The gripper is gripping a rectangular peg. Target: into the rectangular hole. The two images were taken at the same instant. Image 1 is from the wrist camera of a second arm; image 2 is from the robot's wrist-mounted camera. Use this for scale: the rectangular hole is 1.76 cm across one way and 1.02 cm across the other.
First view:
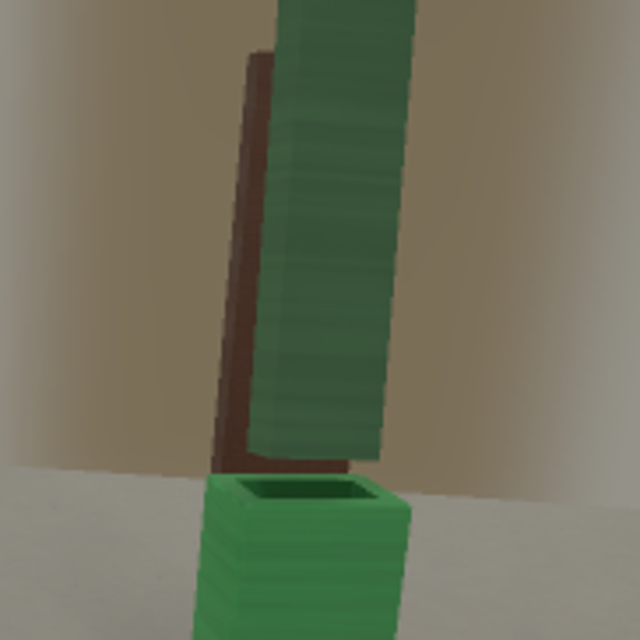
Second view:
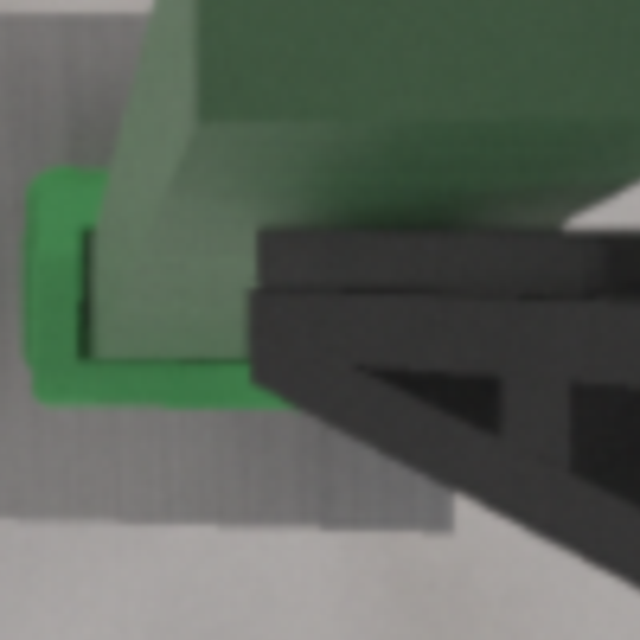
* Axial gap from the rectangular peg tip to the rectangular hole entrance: 4.7 mm
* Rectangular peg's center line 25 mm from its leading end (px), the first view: (326, 271)
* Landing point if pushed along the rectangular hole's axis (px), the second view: (198, 298)
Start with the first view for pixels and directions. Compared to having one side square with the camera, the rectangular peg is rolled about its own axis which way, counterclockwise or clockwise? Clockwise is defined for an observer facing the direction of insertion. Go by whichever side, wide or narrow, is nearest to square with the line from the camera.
Counterclockwise
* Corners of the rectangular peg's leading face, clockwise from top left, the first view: (247, 451), (352, 454), (379, 461), (270, 458)
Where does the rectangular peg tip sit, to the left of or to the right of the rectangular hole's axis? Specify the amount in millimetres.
0.2 mm right
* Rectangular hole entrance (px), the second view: (195, 296)
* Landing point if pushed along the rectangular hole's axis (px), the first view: (309, 489)
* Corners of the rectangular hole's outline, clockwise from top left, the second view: (79, 228), (315, 231), (312, 366), (77, 361)
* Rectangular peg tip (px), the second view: (201, 301)
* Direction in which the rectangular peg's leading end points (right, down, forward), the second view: [0.11, 0.09, 0.99]
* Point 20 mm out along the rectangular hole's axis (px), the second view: (210, 308)
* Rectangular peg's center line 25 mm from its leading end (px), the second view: (232, 263)
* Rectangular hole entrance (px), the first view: (307, 489)
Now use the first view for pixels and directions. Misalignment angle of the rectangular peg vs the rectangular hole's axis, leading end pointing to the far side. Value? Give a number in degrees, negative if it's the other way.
-8
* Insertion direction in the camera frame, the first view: [-0.06, 0.96, 0.27]
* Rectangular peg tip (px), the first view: (312, 456)
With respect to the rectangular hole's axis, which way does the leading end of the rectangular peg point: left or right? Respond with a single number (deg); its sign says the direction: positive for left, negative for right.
-2
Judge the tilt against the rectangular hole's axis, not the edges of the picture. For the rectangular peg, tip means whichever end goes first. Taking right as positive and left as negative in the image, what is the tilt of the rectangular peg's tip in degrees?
2°
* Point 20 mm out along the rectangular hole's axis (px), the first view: (322, 345)
